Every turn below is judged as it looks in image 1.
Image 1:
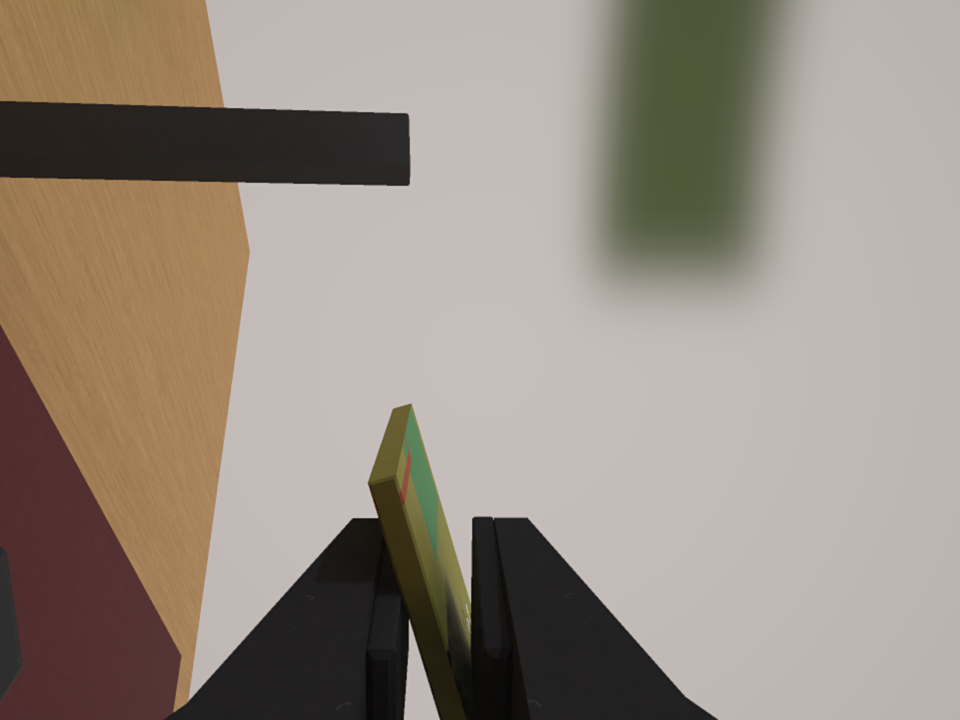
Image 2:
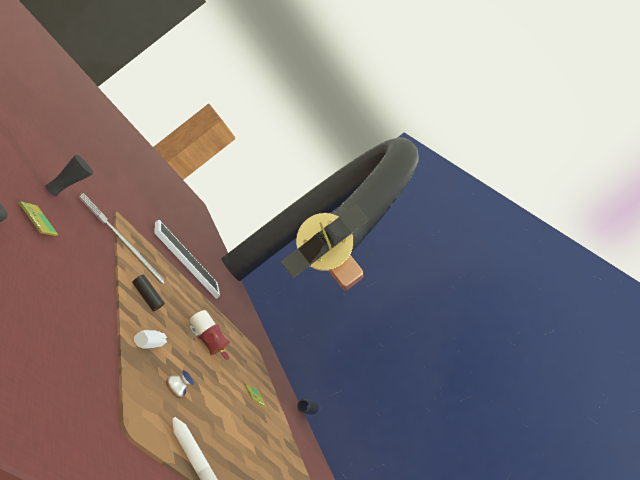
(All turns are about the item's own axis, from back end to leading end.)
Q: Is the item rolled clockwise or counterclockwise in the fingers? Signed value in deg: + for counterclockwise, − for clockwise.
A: +16
